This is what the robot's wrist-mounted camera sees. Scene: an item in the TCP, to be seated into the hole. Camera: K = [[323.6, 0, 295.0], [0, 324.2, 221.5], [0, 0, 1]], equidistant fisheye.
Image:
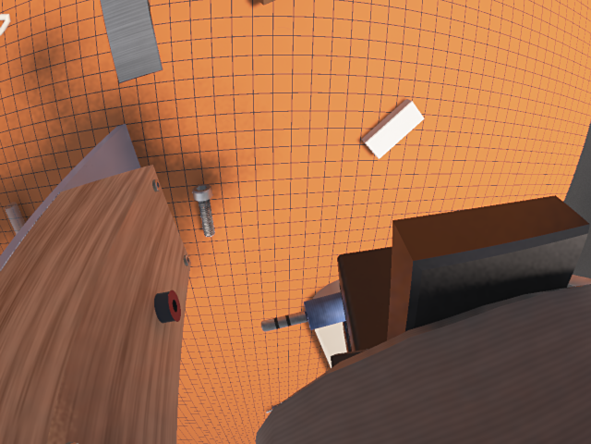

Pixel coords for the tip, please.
(261, 326)
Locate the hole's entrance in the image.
(174, 305)
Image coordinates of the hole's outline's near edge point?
(172, 305)
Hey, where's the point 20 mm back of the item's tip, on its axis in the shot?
(326, 310)
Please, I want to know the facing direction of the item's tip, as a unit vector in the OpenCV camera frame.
[-0.97, 0.23, -0.07]
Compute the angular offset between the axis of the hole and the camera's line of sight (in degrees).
70°
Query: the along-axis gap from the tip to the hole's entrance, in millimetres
22.1 mm
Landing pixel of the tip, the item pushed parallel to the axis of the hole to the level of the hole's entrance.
(192, 338)
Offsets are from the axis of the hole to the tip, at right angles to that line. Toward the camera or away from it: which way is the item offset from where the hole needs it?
Away
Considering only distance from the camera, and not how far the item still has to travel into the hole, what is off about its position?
It is too far from the camera
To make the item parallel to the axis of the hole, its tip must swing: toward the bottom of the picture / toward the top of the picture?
up
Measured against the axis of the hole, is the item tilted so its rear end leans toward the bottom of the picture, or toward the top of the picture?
up
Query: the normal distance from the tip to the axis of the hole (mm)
14.4 mm
